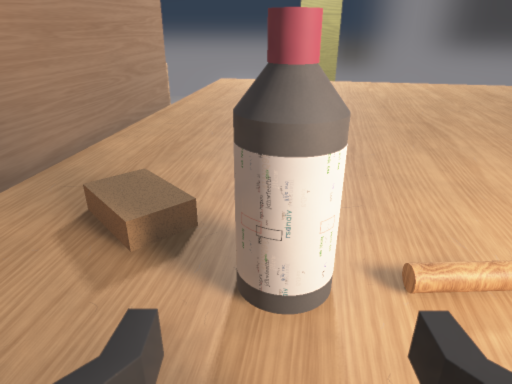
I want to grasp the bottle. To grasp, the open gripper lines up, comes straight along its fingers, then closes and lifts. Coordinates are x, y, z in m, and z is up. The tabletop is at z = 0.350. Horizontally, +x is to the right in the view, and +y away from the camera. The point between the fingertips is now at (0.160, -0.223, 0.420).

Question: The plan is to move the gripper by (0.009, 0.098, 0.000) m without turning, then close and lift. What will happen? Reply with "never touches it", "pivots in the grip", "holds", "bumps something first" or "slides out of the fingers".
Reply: slides out of the fingers

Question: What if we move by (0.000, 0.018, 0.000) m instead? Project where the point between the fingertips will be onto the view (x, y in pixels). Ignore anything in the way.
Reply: (283, 297)

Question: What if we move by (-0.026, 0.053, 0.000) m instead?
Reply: (222, 245)

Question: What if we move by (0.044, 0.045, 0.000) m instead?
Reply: (376, 256)
